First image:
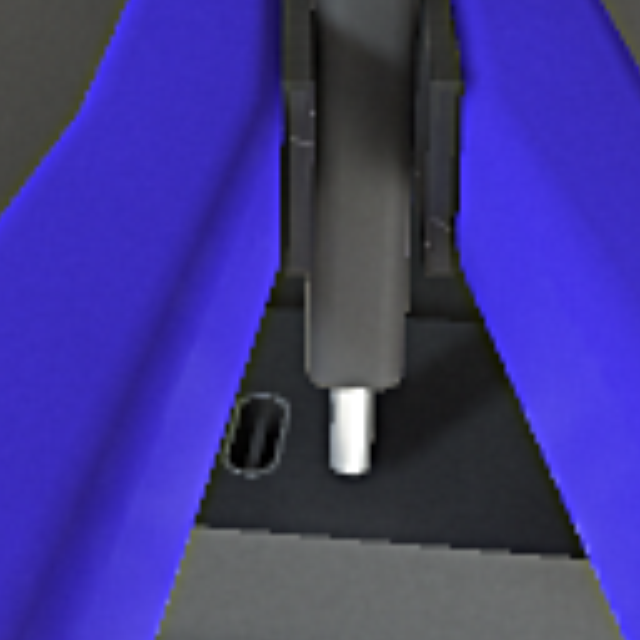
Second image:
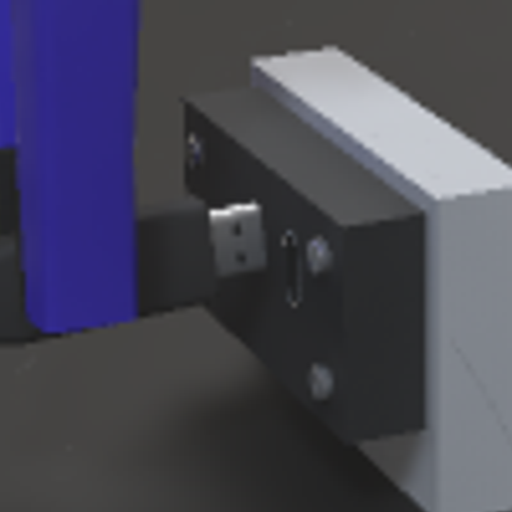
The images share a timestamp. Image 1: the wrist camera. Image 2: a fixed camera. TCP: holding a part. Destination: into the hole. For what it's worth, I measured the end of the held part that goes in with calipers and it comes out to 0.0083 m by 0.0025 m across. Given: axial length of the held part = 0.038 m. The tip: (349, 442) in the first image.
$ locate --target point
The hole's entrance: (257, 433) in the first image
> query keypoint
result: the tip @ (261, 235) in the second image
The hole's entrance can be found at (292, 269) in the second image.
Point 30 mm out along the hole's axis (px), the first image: (259, 4)
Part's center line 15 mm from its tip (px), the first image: (357, 227)
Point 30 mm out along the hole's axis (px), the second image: (50, 310)
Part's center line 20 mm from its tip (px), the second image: (103, 270)
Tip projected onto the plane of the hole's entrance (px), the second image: (271, 234)
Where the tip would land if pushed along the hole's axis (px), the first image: (348, 459)

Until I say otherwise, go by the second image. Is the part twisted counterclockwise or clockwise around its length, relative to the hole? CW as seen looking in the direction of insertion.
Counterclockwise

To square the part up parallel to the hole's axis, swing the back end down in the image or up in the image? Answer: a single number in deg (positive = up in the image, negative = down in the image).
3

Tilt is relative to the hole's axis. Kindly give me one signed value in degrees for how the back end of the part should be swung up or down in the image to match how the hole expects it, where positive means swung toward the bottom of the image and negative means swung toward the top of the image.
-3°

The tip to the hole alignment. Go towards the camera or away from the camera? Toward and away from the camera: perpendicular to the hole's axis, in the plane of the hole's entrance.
Towards

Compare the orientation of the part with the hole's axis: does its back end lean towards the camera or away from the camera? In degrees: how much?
2 deg away

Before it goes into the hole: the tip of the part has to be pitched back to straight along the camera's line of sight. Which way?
Away from the lens

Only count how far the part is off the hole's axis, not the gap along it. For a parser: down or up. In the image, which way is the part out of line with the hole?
up

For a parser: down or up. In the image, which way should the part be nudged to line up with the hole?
down

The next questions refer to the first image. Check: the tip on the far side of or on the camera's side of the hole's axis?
Camera's side

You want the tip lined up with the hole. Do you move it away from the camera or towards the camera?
Away

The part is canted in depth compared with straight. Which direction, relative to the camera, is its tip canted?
Toward the camera
